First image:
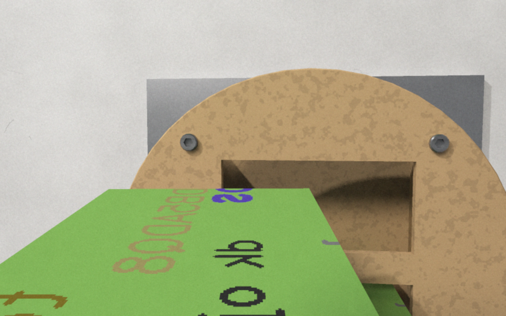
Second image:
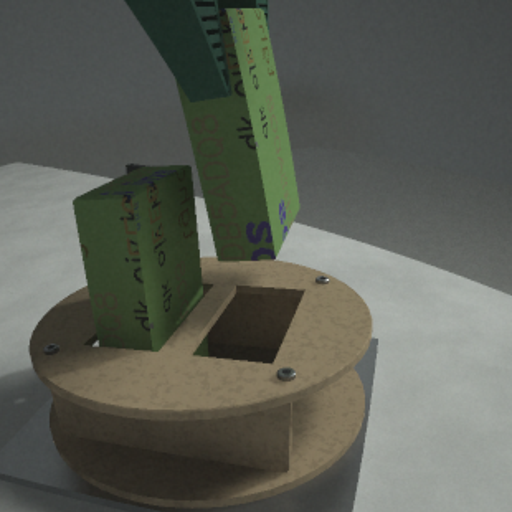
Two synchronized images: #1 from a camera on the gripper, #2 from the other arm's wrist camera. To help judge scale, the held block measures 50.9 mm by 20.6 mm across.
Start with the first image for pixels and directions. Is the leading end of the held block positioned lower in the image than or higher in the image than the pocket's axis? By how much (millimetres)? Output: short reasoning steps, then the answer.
Tip at (210, 226), pocket at (315, 206)
Gap along the axis ≈ 22.5 mm
Pushed straight in, it lands at (224, 210)
Its miss has a component of 5.5 px down in the image
Scale that way ≈ 3.21 px/mm
Offset = 5.5 / 3.21 = 1.7 mm
=> 1.7 mm lower
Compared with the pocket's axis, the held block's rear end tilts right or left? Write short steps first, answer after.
Tip at (210, 226)
30 mm back along its center line: (194, 276)
If it were straight, that would be at (177, 261)
The difference has a component of 16.0 px right
At about 5.13 px/mm, that's 16.0 / 5.13 = 3.1 mm
Its rear end leans asin(3.1 / 30) = 6° that way, so its tip points left
=> right
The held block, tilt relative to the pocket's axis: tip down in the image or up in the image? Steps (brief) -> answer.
Tip at (210, 226)
30 mm back along its center line: (194, 276)
If it were straight, that would be at (177, 261)
The difference has a component of 14.8 px down in the image
At about 5.14 px/mm, that's 14.8 / 5.14 = 2.9 mm
Its rear end leans asin(2.9 / 30) = 6° that way, so its tip points up in the image
=> up
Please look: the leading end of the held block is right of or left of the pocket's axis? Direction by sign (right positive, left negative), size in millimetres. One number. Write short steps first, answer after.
Tip at (210, 226), pocket at (315, 206)
Gap along the axis ≈ 22.5 mm
Pushed straight in, it lands at (224, 210)
Its miss has a component of 91.0 px left
Scale that way ≈ 3.24 px/mm
Offset = 91.0 / 3.24 = 28.1 mm
=> -28.1
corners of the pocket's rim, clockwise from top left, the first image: (221, 159), (416, 161), (413, 255), (221, 249)
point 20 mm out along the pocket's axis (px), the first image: (318, 220)
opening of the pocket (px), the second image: (251, 318)
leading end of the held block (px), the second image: (263, 233)
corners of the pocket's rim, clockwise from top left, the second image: (236, 285), (305, 290), (272, 364), (184, 354)
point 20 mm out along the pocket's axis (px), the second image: (249, 264)
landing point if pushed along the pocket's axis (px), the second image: (265, 288)
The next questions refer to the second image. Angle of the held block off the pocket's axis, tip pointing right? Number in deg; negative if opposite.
7
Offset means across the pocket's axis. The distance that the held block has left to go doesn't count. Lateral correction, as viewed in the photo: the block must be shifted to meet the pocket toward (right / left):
Left
